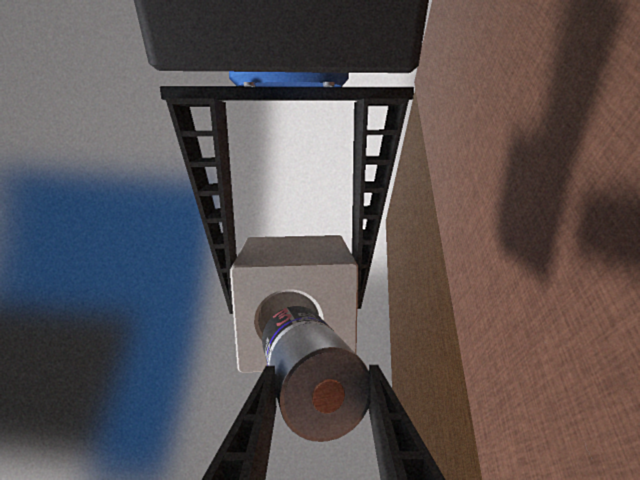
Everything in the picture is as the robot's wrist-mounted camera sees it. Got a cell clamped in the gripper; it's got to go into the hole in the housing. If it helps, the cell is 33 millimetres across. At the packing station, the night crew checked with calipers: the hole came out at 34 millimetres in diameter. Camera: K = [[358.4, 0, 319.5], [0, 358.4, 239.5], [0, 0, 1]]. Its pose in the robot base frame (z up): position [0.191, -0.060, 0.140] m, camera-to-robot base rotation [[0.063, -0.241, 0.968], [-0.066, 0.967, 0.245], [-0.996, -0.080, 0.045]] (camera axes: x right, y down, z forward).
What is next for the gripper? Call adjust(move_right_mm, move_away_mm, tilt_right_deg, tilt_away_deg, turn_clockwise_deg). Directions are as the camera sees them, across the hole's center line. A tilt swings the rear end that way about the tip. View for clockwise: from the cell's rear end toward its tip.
adjust(-3.2, -0.2, -10, 11, 0)

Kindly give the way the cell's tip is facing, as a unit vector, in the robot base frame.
[0.93, 0.20, 0.30]

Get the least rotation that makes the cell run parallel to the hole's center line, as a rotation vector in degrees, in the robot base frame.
[2, 10, -12]

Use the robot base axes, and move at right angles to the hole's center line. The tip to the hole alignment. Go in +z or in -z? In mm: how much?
3.2 mm +z

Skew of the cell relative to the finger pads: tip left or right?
Left

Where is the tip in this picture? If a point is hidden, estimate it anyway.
(294,338)

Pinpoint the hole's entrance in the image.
(289,321)

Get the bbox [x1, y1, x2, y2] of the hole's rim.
[257, 293, 319, 349]

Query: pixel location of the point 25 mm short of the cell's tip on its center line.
(305,356)

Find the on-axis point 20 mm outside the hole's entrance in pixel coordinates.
(288,340)

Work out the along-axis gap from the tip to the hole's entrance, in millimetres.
17.4

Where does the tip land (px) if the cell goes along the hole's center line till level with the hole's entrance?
(294,321)

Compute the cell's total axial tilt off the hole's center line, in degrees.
15
